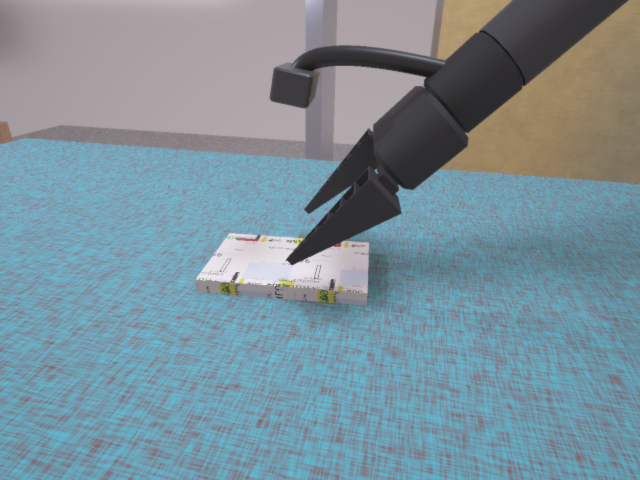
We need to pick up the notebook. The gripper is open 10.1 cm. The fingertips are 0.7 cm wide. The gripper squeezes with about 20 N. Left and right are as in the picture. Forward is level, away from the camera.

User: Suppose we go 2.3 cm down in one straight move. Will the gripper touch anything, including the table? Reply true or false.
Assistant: true
